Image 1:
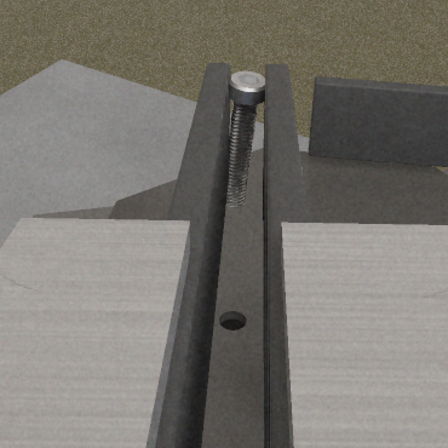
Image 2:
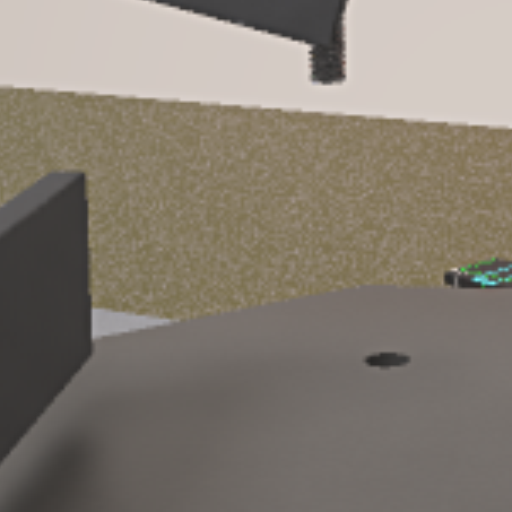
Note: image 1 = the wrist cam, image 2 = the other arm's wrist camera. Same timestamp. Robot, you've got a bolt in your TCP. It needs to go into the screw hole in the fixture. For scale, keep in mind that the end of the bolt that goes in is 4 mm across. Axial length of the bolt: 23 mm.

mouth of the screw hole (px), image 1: [232, 320]
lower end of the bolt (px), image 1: [232, 201]
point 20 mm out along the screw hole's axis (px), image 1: [235, 232]
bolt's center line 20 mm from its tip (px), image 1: [246, 95]
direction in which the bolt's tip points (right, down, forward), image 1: [-0.12, 0.88, 0.45]
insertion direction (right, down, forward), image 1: [-0.04, 0.89, 0.45]
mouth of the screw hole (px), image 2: [386, 360]
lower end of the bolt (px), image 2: [328, 80]
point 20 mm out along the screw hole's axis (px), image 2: [385, 180]
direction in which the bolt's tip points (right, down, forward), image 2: [-0.01, 0.97, 0.26]
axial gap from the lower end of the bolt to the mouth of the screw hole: 30.7 mm
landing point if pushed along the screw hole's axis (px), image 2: [332, 358]
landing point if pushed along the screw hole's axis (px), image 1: [227, 343]
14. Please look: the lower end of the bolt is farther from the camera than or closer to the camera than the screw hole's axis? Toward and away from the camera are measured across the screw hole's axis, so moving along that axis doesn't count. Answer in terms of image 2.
farther
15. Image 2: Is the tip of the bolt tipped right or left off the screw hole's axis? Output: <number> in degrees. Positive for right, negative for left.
0
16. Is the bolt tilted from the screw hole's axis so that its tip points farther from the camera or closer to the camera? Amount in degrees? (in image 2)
farther, 5°
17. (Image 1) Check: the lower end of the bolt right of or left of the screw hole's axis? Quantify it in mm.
left, 0.7 mm
